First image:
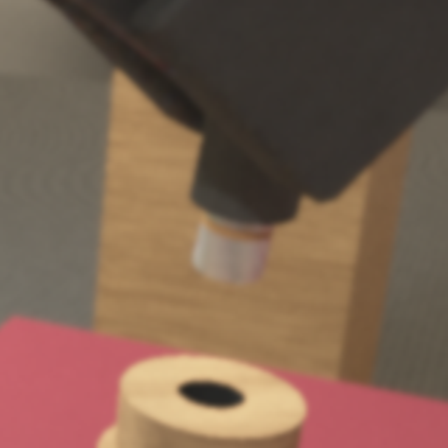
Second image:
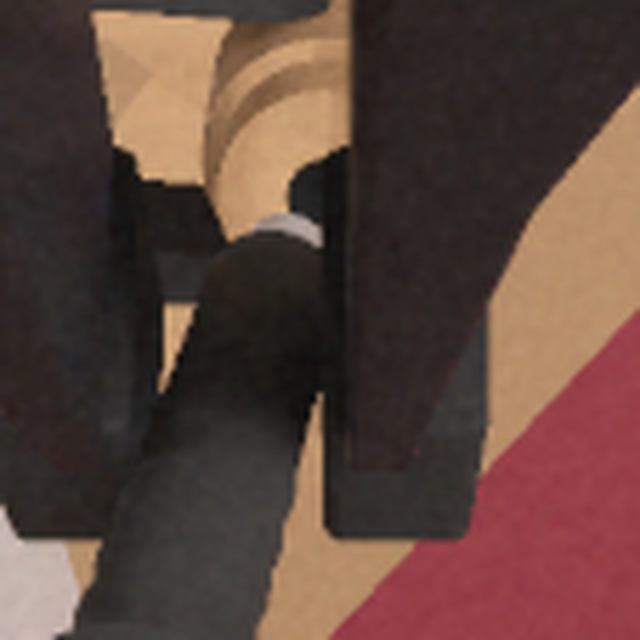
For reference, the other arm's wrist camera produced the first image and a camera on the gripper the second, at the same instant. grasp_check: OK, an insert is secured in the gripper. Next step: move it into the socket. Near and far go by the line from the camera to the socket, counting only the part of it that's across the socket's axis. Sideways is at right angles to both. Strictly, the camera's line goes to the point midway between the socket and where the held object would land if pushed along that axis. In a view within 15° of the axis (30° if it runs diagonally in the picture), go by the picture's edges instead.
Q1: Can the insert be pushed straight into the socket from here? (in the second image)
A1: No. Swing the insert's back end 6.4° to the right and 2.1° nearer to the camera, pivoting on its tip. Shift the insert 2.7 mm to the right and 1.5 mm further from the camera. Then guide it straight in.
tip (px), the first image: [227, 268]
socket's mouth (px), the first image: [211, 394]
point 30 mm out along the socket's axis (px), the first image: [255, 71]
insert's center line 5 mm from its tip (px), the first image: [240, 215]
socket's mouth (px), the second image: [328, 197]
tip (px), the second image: [286, 250]
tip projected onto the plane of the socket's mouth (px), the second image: [290, 176]
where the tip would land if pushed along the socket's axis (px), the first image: [208, 408]
